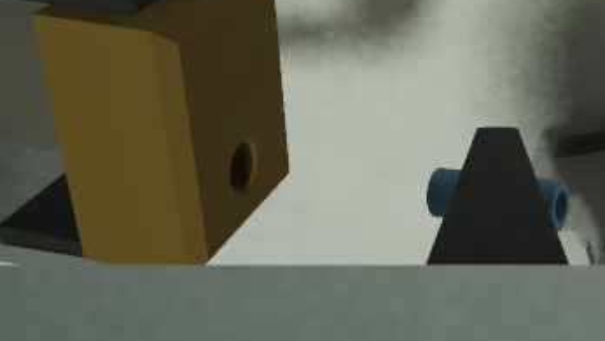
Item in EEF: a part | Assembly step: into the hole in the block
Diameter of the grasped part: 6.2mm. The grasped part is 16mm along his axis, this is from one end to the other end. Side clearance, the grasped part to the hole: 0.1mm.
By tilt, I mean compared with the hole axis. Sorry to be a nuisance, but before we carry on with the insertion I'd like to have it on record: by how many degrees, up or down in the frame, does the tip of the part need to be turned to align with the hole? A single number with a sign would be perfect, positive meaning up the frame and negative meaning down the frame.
+3°
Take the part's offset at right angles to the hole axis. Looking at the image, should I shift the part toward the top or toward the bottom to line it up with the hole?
Shift it toward the bottom of the image.
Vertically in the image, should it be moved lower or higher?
Lower
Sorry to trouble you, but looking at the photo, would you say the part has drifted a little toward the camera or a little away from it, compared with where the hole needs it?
away
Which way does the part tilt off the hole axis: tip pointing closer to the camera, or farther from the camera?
farther
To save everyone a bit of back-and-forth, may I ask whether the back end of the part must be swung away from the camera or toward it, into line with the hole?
Away
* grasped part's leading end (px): (438, 192)
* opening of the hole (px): (243, 167)
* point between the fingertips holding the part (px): (497, 183)
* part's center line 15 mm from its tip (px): (551, 205)
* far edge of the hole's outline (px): (255, 169)
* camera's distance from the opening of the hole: 13.3 cm
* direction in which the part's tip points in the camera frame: [-0.92, -0.11, 0.38]
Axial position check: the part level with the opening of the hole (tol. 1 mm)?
no
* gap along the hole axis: 23.8 mm
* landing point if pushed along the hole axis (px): (262, 162)
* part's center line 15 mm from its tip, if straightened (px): (555, 212)
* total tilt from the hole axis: 11°
